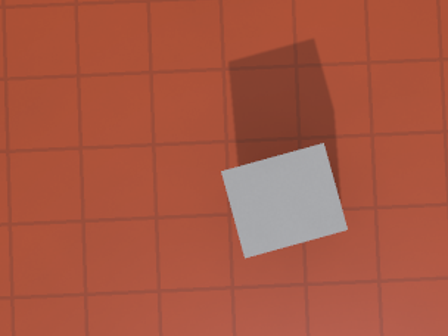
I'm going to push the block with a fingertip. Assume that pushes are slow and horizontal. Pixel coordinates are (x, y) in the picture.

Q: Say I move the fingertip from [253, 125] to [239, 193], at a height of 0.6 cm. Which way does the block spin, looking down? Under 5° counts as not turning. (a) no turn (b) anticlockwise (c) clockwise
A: b
